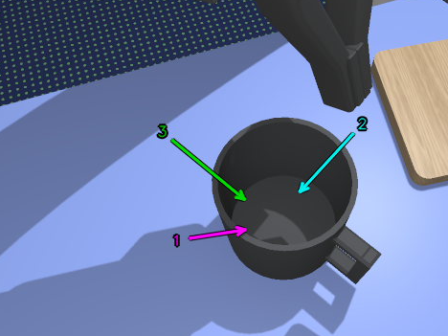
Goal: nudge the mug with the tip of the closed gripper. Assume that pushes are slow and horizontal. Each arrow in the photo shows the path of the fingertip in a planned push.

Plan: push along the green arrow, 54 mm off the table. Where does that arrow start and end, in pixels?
From (172, 140) to (244, 199)

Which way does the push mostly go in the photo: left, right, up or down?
right

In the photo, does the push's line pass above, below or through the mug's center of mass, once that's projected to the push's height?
Below it

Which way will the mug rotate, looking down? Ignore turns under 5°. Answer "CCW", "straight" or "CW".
CCW
